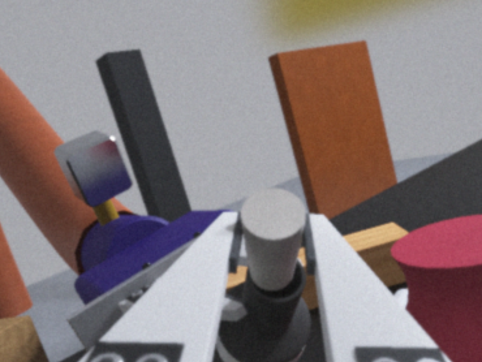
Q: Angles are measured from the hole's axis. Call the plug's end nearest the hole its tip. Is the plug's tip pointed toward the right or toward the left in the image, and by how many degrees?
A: Toward the right, 6°
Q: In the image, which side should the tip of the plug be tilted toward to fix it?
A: Left
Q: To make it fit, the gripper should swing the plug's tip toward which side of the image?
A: Left
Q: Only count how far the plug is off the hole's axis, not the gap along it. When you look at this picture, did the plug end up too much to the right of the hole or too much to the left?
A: left
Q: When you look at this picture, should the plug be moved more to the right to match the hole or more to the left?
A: right
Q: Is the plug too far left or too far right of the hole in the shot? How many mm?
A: Left, 2.1 mm
